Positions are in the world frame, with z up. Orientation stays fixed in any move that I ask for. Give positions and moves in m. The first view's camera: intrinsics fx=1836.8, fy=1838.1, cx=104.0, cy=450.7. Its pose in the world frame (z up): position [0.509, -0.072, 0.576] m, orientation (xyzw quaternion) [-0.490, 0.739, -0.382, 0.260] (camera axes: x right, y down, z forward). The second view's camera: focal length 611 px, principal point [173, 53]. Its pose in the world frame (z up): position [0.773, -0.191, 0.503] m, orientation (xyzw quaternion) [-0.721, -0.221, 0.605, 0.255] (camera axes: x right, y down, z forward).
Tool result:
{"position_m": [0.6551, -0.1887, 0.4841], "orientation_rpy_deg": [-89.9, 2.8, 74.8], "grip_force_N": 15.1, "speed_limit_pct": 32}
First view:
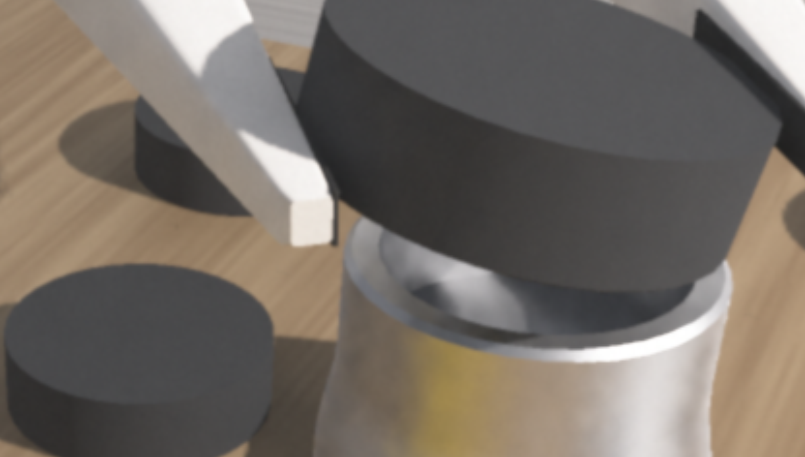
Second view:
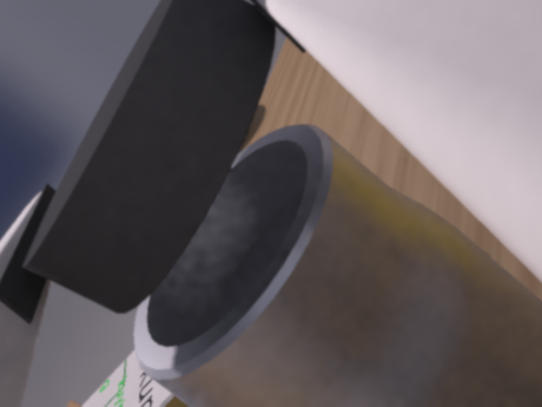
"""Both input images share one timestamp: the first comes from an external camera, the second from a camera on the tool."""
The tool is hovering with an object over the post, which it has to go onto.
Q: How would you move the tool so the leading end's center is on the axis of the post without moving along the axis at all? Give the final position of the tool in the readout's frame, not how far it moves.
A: [0.6567, -0.1954, 0.4841]

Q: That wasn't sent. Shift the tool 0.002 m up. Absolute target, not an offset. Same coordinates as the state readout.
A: [0.6551, -0.1887, 0.4861]

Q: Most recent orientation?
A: [-89.9, 2.8, 74.8]
